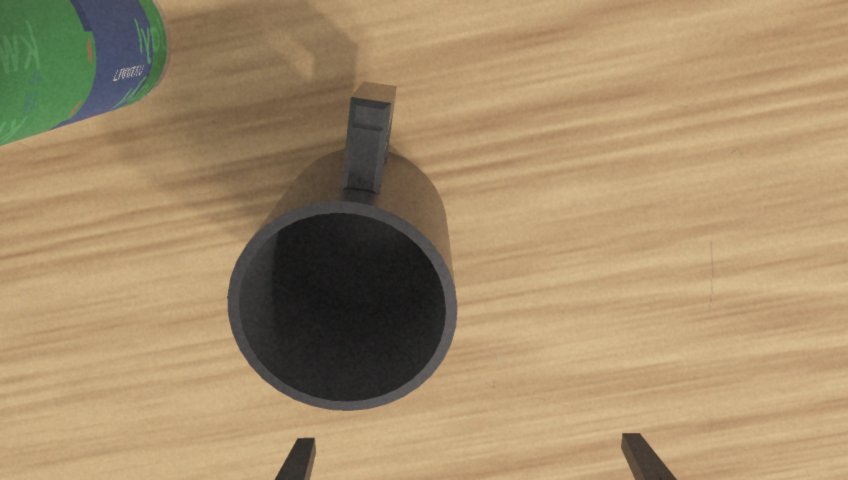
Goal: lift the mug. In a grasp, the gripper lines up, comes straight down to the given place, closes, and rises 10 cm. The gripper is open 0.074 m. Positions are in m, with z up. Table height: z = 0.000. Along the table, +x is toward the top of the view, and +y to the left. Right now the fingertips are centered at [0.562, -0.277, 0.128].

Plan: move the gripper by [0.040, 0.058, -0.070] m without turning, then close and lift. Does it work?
No.

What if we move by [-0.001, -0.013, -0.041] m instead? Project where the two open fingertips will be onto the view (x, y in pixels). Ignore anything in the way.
[378, 364] and [624, 361]

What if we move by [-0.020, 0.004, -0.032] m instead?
[320, 435] and [570, 431]

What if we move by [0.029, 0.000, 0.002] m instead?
[307, 339] and [636, 334]
